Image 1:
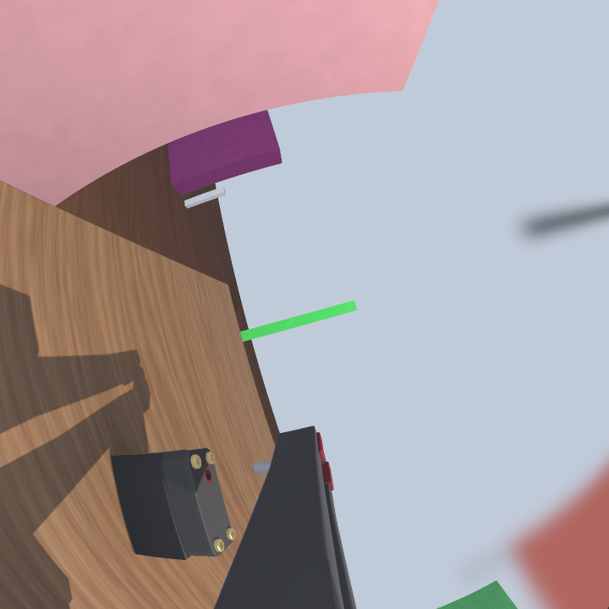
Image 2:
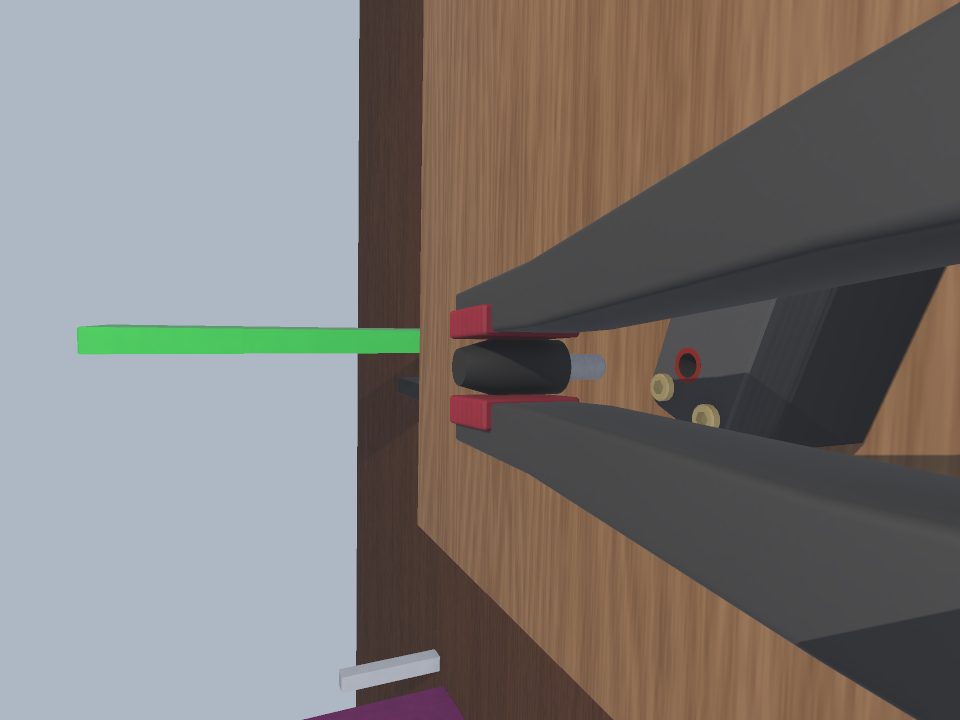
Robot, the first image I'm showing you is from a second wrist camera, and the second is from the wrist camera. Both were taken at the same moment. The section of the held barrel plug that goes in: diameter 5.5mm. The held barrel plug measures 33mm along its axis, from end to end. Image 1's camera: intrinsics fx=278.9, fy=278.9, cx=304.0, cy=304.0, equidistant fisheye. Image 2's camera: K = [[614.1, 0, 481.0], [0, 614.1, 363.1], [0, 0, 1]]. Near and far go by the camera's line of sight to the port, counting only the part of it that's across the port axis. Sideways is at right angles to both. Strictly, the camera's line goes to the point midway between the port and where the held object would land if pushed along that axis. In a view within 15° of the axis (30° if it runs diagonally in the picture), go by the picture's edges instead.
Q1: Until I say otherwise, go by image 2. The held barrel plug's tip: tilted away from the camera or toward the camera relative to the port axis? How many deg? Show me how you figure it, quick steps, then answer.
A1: Tip at (600, 366)
30 mm back along its center line: (472, 367)
If it were straight, that would be at (472, 368)
The difference has a component of 0.1 px toward the camera
At about 2.01 px/mm, that's 0.1 / 2.01 = 0.0 mm
Its tail end leans asin(0.0 / 30) = 0° that way
So: 0°
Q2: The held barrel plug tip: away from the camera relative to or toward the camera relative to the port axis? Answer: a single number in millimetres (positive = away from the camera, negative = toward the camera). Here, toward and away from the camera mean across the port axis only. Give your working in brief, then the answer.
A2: Image 2: tip at (600, 366), port at (687, 365)
Image 1: tip at (254, 468), port at (208, 474)
Let g be the gap along the axis, d the offset away from image 2's camera, and s the offset downward in image 2
s ≈ 0.0 mm
In image 2 it looks 17.8 mm out along the axis: 0.74 g + 0.68 d = 17.8
In image 1 it looks -0.1 mm across the axis (down is positive): -0.54 d - 0.84 s = -0.1
Solving: g = 23.9 mm, d = 0.2 mm
So: 0.2
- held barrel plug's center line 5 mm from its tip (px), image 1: (264, 467)
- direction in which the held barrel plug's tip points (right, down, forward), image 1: [-0.97, 0.26, 0.00]
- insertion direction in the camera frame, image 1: [-0.96, 0.27, 0.00]
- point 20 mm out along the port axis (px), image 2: (616, 366)
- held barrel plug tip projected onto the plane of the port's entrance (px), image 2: (687, 365)
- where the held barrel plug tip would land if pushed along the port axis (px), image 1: (208, 474)
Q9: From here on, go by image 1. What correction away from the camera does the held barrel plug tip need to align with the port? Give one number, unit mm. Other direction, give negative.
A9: -0.1
